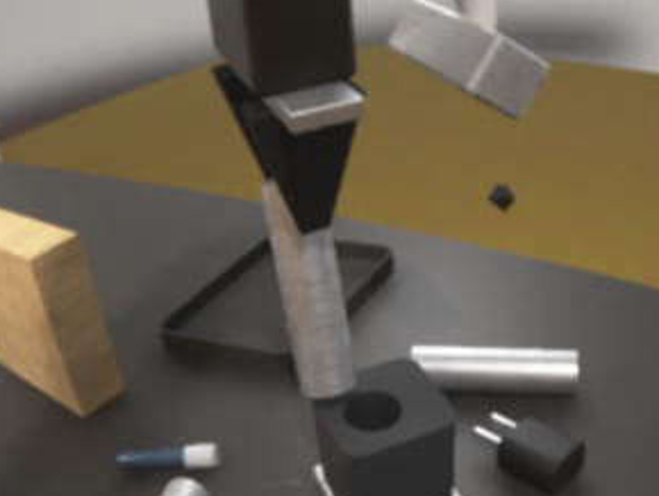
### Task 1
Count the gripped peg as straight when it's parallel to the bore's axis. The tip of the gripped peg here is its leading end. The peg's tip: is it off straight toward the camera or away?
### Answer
Toward, by 18°.
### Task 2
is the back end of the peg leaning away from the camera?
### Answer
yes
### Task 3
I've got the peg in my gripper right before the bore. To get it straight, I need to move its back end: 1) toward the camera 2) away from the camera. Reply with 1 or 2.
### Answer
1
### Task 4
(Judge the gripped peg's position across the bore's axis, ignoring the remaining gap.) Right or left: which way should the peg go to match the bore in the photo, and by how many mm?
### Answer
Right, 15.9 mm
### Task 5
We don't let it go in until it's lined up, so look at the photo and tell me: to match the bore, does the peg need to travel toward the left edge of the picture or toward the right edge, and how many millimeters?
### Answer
Toward the right edge, 15.9 mm
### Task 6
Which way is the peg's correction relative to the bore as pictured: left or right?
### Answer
Right
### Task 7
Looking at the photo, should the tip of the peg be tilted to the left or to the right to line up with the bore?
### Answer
To the left.
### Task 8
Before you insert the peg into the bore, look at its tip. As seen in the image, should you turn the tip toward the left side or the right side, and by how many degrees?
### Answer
The left side, 5 degrees
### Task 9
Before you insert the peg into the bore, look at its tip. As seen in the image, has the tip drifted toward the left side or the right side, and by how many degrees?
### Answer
The right side, 5 degrees
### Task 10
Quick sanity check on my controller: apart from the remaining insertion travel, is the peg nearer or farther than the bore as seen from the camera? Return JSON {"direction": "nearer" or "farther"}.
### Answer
{"direction": "farther"}
